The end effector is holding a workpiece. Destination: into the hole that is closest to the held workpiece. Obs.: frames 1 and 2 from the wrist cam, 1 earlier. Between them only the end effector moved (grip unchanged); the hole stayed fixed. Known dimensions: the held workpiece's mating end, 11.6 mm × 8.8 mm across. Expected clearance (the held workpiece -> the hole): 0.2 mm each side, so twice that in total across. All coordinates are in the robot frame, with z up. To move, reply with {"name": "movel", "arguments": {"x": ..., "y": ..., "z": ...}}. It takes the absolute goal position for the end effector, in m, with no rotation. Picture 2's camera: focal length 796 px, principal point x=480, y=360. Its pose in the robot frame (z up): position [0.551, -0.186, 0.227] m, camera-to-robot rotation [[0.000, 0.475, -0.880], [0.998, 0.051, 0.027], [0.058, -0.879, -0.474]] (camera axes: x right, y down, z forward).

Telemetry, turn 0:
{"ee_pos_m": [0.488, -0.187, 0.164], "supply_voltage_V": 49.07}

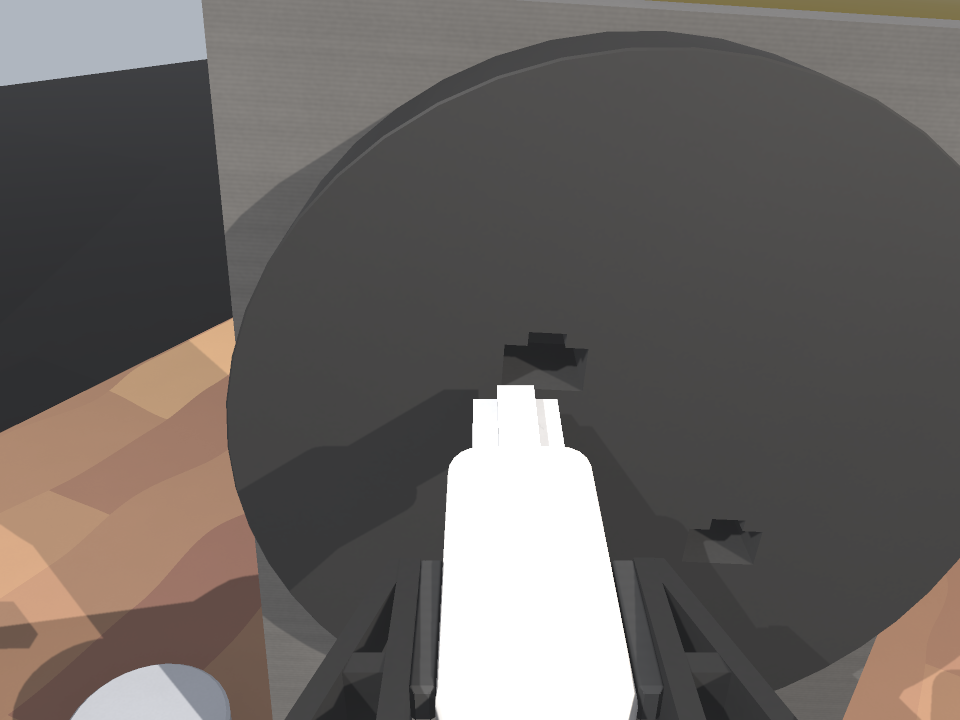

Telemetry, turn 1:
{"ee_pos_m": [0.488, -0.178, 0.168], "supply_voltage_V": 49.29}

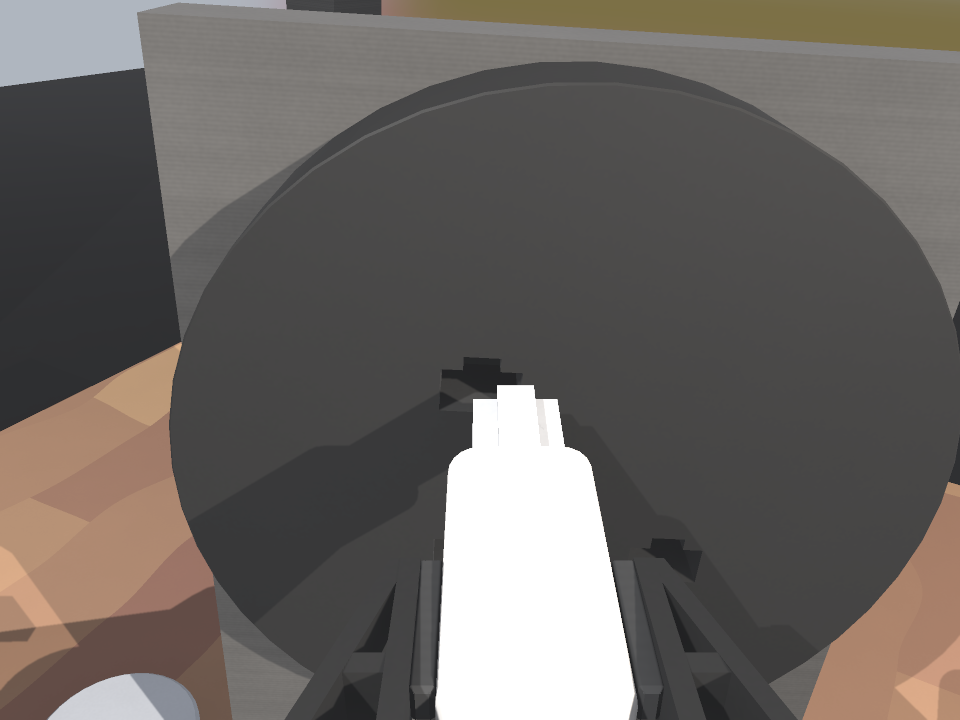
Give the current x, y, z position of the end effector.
[0.488, -0.178, 0.168]
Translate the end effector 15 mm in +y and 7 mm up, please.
{"name": "movel", "arguments": {"x": 0.488, "y": -0.163, "z": 0.175}}
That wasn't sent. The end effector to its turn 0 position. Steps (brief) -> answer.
Now at [0.488, -0.178, 0.168]
Move by [0.000, -0.009, -0.004]
x: 0.488 + 0.000 = 0.488
y: -0.178 - 0.009 = -0.187
z: 0.168 - 0.004 = 0.164
=> {"name": "movel", "arguments": {"x": 0.488, "y": -0.187, "z": 0.164}}
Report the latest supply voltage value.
49.29 V
